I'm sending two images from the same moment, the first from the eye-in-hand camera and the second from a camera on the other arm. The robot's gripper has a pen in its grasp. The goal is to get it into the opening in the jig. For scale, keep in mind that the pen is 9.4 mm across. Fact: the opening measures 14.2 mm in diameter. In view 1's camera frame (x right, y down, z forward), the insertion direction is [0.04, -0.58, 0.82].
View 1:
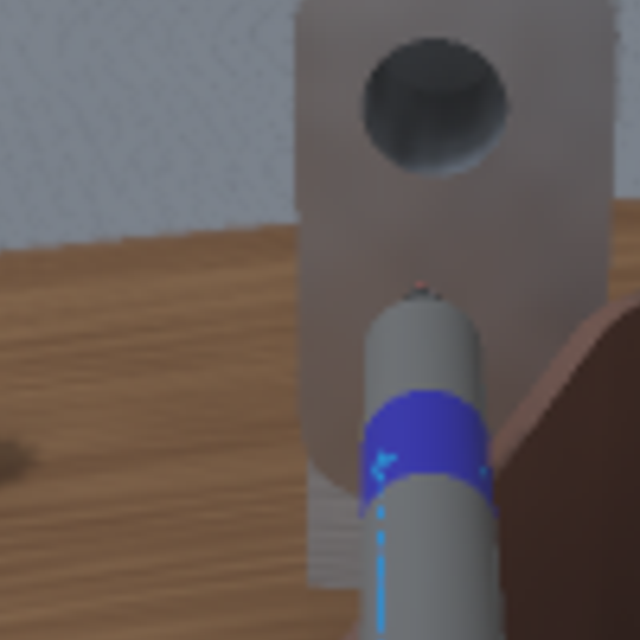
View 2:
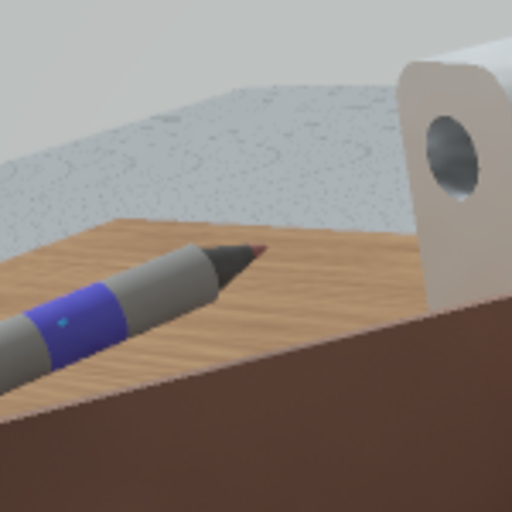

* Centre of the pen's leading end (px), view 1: (421, 288)
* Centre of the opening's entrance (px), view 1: (434, 107)
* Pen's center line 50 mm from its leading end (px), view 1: (431, 609)
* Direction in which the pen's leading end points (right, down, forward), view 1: [0.00, -0.64, 0.77]
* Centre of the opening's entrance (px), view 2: (451, 157)
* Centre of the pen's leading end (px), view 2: (265, 246)
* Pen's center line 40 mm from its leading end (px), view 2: (32, 345)
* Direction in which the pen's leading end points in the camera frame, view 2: [0.73, -0.39, 0.57]
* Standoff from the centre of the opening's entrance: 37 mm
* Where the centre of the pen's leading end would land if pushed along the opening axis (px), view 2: (454, 187)
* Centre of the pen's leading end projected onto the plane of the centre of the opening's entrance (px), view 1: (429, 157)

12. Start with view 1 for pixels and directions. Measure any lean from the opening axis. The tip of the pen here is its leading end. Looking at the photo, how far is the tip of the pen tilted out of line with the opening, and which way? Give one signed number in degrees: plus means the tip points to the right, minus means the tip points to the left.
-2°

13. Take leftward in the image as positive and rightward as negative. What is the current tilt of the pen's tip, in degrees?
2°

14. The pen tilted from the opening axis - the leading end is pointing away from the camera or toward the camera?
Toward

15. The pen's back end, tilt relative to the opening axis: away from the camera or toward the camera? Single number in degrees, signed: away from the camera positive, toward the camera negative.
4

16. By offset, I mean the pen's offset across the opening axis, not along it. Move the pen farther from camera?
No

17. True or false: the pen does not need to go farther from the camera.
True
